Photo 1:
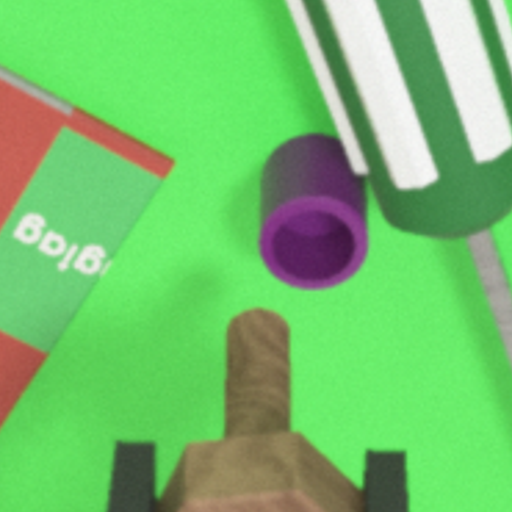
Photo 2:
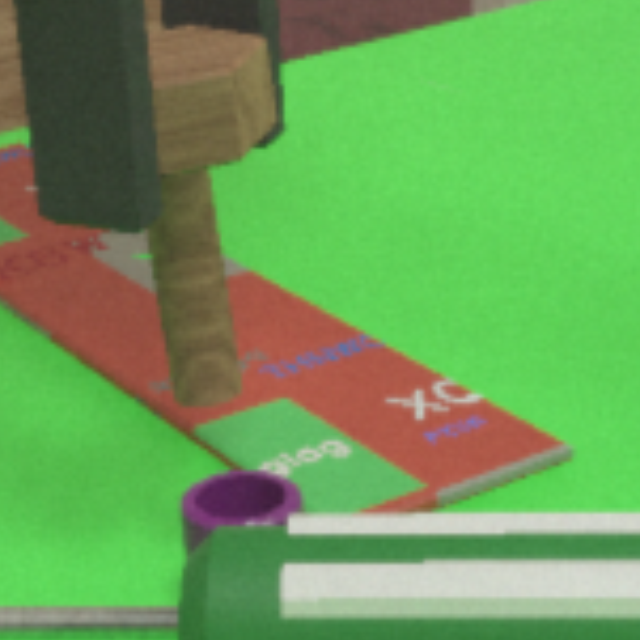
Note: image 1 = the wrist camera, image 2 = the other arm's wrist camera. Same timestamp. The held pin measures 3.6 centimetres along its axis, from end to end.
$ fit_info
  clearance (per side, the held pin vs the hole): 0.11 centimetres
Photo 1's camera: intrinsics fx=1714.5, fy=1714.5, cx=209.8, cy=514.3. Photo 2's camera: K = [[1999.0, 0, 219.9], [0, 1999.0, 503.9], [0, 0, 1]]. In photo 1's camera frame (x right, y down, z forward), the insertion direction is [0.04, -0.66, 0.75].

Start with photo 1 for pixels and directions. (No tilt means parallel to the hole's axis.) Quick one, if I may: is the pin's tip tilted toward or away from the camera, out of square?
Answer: Toward

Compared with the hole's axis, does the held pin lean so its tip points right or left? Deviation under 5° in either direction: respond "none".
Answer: none

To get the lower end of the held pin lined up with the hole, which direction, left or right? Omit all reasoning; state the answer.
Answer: Right

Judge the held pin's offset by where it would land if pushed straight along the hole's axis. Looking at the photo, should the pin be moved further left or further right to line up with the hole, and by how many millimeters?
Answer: Further right, 6.0 mm

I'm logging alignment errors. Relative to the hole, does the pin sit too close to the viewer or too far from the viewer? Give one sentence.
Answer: It sits too far from the viewer.

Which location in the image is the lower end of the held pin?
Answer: [258, 333]

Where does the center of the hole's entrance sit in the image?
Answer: [313, 246]

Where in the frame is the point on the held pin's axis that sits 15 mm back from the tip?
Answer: [257, 423]

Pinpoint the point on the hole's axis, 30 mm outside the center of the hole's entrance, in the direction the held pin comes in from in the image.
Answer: [314, 410]

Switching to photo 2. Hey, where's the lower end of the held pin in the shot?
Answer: [208, 392]

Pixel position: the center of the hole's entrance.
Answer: [240, 496]

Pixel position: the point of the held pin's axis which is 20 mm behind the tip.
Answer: [178, 210]

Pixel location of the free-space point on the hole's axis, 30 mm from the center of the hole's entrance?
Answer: [220, 219]

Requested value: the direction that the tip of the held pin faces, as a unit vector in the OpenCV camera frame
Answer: [0.14, 0.88, 0.46]

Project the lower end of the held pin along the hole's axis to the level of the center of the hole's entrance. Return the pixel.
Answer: [213, 461]

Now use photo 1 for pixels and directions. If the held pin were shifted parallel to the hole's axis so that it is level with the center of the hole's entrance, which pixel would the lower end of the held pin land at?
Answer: [260, 292]
